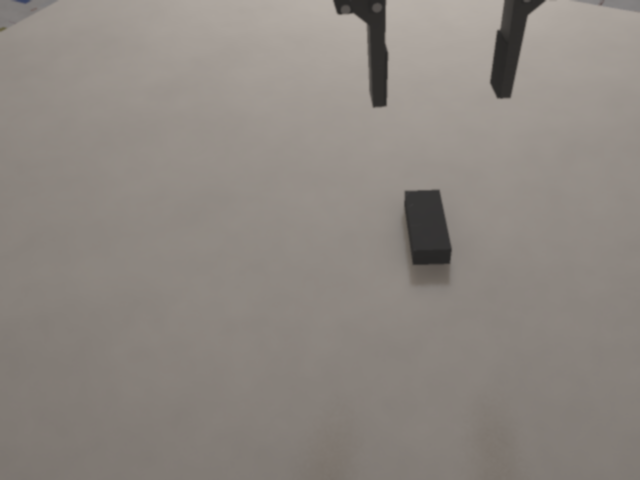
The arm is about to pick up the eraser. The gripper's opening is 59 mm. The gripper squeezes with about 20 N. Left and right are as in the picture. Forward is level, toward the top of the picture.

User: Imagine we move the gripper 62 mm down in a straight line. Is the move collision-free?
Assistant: Yes
